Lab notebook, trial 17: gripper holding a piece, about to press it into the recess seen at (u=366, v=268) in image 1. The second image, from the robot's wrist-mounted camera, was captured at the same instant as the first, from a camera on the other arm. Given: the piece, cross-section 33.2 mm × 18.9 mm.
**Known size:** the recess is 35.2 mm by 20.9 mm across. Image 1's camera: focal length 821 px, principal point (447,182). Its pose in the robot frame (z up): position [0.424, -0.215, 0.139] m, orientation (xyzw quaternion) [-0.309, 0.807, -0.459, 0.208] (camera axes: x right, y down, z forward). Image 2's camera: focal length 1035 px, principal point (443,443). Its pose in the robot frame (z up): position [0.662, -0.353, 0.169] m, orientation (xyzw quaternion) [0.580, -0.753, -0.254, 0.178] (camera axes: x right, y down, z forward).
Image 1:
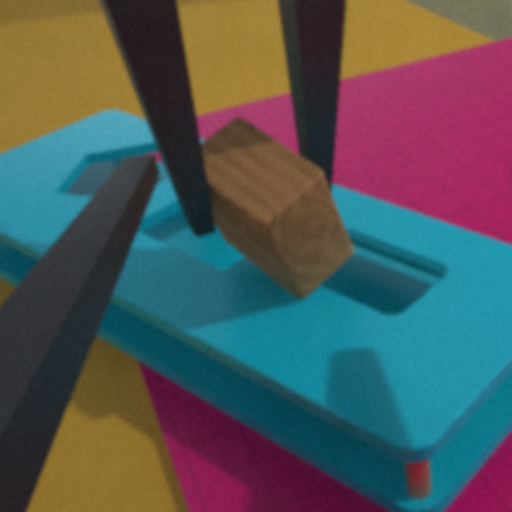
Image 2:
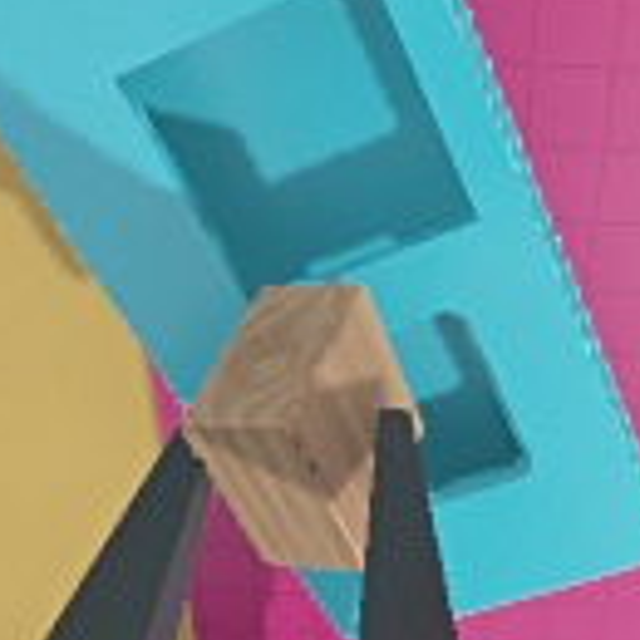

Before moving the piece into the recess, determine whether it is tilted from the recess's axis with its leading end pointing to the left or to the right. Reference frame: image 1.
right

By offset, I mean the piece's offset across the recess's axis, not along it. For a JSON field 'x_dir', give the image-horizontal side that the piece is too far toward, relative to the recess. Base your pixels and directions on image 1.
left

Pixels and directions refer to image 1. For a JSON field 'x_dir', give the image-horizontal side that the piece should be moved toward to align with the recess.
right

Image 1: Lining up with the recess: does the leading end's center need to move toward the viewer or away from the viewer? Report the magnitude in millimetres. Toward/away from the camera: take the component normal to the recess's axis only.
8.3 mm toward

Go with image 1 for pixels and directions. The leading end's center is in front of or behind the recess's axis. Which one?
behind

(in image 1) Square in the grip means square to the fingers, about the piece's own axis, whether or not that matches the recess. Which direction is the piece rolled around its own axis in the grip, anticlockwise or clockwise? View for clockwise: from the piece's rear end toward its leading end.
anticlockwise

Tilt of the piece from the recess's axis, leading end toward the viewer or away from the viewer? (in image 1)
away

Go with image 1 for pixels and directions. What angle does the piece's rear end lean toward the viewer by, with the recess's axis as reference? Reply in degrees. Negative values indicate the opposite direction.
17

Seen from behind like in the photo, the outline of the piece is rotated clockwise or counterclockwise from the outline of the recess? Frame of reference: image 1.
clockwise

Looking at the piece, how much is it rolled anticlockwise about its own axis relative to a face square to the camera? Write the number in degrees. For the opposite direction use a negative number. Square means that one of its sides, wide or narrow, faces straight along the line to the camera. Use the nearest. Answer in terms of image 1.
20
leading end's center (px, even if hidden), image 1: (288,245)
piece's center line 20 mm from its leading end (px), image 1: (263,195)
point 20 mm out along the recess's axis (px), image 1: (358,201)
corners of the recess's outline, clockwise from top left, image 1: (289,267), (343,230), (446,269), (394,313)
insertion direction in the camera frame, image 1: [0.05, 0.87, 0.49]
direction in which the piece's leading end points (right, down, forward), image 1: [0.15, 0.65, 0.74]
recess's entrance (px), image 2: (438,413)
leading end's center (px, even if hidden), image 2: (345,361)
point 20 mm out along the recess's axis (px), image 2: (434,483)
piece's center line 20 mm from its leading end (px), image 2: (301,450)
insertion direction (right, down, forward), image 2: [0.03, -0.59, 0.81]
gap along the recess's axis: 5.5 mm
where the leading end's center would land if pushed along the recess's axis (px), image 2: (349,344)
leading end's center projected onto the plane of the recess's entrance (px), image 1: (291,262)

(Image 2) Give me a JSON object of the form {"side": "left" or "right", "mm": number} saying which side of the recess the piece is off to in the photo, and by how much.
{"side": "left", "mm": 16.8}

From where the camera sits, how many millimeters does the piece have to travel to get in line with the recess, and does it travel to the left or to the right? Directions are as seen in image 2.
16.8 mm, to the right

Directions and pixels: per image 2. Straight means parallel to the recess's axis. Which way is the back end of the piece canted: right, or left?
It's canted left.
